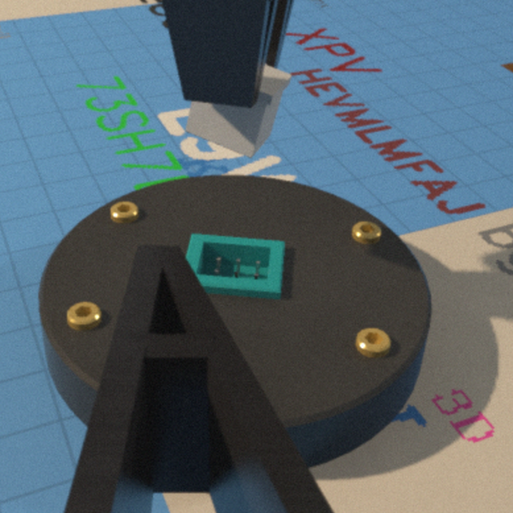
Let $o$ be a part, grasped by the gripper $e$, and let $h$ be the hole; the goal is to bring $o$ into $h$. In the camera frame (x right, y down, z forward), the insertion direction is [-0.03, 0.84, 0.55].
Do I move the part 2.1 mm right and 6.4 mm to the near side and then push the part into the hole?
Not yet. Swing the part's upper end 11 degrees left, pivoting on its lower end. Twist it 16 degrees counterclockwise, as seen from its upper end. Then make that move, and guide it straight in.
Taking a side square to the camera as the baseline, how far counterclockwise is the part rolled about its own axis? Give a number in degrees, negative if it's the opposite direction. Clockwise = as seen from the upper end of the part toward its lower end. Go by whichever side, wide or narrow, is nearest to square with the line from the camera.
-15
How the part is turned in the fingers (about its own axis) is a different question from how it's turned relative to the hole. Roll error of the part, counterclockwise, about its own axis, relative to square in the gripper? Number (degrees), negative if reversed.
-6
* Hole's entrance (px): (234, 260)
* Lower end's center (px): (228, 134)
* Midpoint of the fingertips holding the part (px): (232, 87)
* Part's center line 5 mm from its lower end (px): (233, 112)
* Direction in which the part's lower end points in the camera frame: [-0.23, 0.80, 0.55]
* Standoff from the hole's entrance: 26.5 mm
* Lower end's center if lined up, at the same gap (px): (238, 151)
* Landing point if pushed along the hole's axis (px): (225, 241)
